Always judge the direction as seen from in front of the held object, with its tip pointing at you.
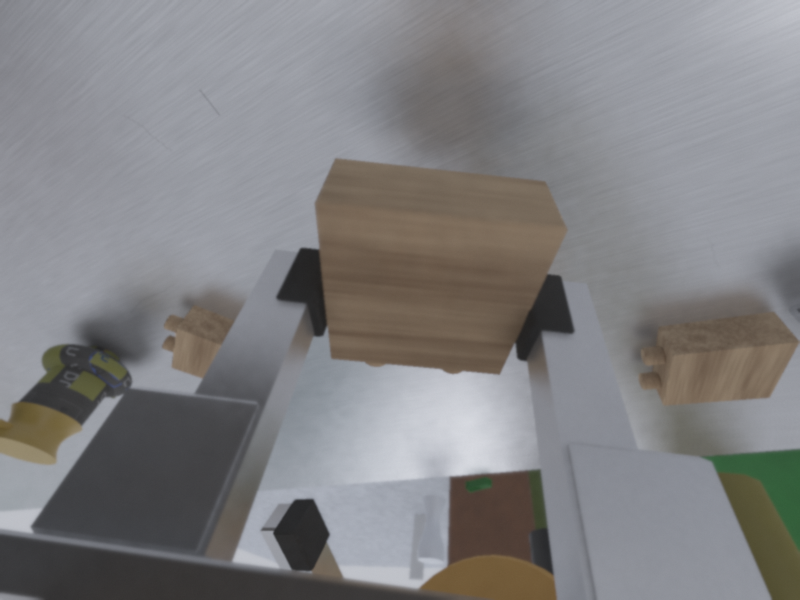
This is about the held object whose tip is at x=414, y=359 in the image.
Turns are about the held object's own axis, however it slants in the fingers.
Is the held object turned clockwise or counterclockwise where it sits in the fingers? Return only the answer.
Clockwise
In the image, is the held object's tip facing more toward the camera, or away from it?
Away
